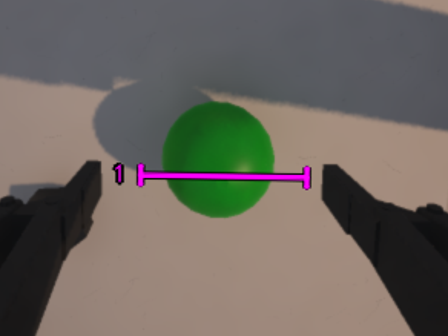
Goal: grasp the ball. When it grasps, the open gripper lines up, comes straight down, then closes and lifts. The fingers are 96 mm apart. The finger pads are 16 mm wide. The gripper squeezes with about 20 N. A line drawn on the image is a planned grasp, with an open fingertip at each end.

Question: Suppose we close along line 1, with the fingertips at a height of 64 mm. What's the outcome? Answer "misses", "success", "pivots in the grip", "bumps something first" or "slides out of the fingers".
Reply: slides out of the fingers
